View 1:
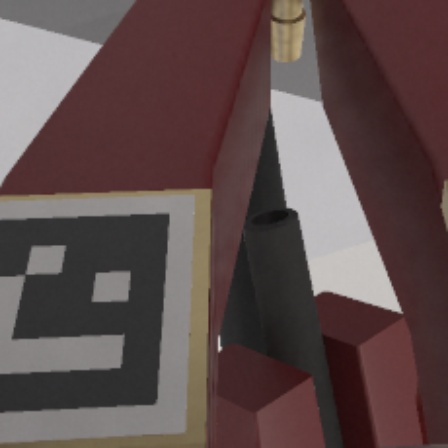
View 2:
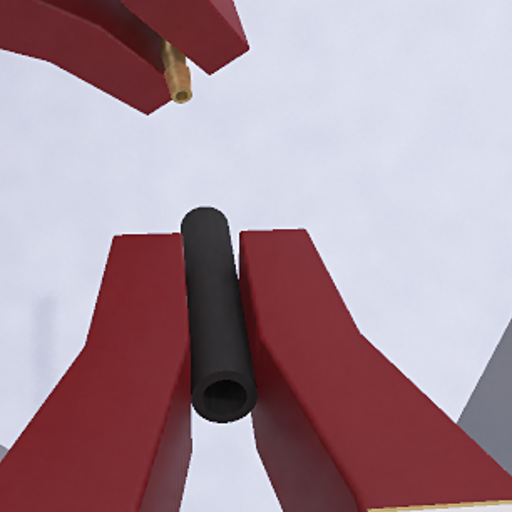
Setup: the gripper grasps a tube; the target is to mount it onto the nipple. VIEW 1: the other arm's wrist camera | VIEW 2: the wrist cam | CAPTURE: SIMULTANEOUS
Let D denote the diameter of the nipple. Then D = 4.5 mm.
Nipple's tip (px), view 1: [285, 53]
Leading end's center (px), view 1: [269, 217]
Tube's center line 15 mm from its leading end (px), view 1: [292, 333]
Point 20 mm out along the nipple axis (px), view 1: [282, 188]
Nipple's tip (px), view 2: [182, 96]
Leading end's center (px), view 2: [204, 227]
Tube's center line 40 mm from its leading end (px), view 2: [224, 397]
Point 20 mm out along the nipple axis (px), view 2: [201, 188]
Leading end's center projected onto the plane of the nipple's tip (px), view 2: [179, 104]
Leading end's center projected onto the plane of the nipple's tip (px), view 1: [272, 47]

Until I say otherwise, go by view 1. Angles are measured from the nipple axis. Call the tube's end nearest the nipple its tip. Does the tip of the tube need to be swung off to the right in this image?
Yes.

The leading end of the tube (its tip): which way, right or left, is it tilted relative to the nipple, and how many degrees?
Left, 12°

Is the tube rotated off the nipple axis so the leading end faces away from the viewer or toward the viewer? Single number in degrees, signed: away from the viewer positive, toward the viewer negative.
+24

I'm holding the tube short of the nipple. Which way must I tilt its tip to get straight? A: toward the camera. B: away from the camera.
A

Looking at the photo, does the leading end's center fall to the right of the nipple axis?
No

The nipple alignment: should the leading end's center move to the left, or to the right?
Right

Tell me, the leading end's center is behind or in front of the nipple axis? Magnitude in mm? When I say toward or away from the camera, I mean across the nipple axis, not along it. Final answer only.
Behind, 1 mm

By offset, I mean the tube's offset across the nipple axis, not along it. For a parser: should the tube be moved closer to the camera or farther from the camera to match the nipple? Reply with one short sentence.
It should be moved closer to the camera.

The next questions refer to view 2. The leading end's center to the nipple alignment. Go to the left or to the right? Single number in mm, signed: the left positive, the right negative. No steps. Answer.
-1

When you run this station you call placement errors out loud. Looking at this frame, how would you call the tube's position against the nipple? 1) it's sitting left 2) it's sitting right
1
